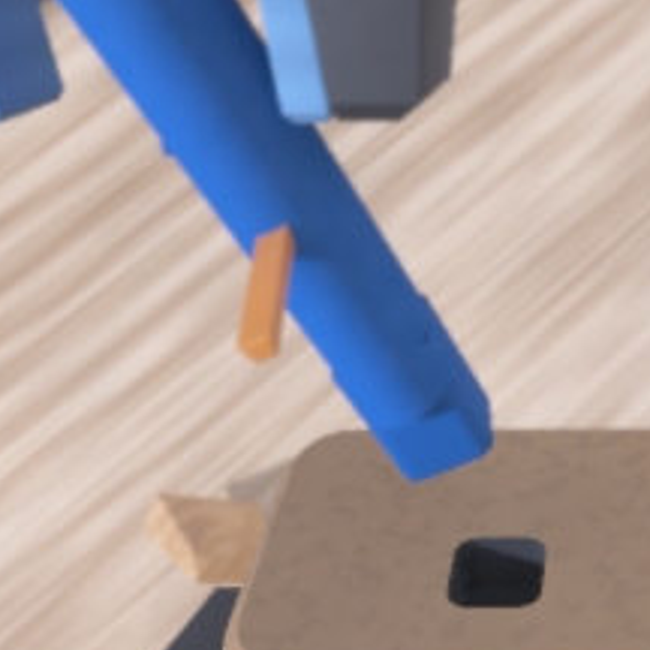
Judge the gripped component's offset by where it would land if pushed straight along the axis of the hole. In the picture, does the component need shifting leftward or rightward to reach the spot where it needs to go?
It needs shifting rightward.

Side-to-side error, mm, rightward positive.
-1 mm

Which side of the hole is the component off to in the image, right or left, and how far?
Left, 1 mm

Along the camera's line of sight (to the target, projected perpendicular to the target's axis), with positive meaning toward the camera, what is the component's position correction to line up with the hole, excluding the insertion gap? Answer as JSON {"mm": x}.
{"mm": 1}

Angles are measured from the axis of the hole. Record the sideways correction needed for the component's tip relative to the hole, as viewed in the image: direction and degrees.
Left, 18°

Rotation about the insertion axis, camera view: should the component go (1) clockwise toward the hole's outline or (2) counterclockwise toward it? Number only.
1

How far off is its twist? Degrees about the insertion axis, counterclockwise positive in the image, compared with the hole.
+10

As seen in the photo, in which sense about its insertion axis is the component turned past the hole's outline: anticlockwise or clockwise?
anticlockwise
